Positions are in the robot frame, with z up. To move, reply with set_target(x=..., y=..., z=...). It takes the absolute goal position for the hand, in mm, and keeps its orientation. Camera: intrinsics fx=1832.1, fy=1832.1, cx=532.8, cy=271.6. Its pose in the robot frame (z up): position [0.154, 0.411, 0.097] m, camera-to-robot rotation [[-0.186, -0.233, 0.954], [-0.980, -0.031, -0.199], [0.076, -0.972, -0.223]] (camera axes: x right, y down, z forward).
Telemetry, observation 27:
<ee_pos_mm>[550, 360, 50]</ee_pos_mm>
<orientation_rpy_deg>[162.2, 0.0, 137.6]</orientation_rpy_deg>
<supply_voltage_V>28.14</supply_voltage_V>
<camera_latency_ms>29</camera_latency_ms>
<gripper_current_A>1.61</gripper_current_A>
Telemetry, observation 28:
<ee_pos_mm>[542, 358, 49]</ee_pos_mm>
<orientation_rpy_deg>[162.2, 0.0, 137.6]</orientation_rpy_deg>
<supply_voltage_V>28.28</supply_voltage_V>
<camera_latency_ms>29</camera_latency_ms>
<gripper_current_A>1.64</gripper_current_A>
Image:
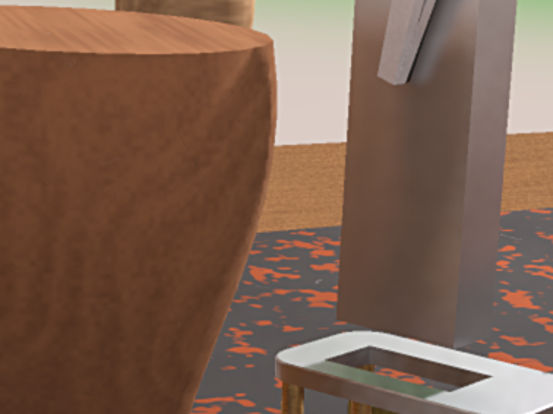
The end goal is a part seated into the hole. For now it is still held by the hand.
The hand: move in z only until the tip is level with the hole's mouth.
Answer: set_target(x=542, y=358, z=40)
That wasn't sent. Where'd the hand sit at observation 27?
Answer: [550, 360, 50]
